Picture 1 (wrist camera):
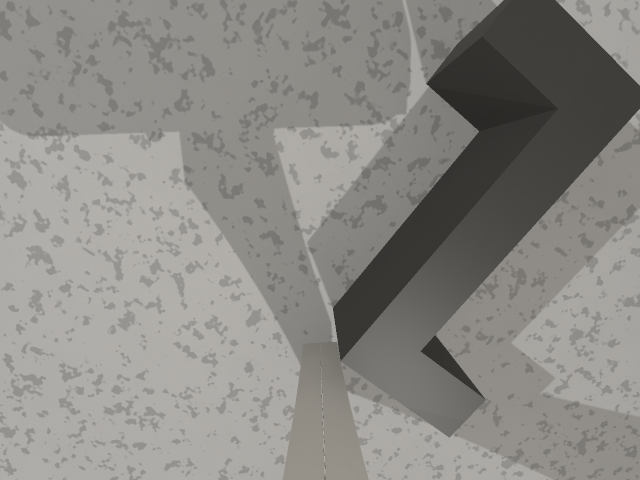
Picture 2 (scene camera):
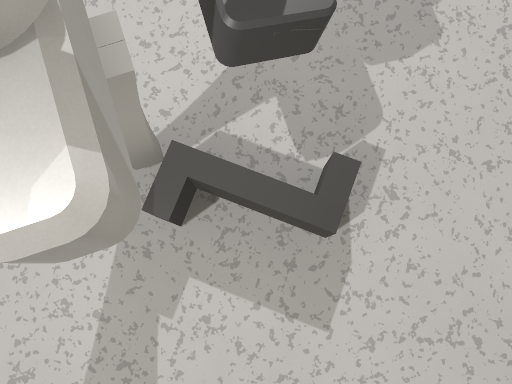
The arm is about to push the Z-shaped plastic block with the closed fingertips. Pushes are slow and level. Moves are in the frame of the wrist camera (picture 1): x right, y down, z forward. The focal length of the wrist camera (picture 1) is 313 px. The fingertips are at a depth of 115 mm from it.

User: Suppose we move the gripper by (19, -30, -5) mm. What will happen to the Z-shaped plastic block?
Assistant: It slides along with almost no turn.

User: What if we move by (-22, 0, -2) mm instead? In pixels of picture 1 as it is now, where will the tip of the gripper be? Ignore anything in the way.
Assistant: (258, 364)

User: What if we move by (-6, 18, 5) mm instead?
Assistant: (305, 402)

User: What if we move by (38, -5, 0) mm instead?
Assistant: (423, 347)
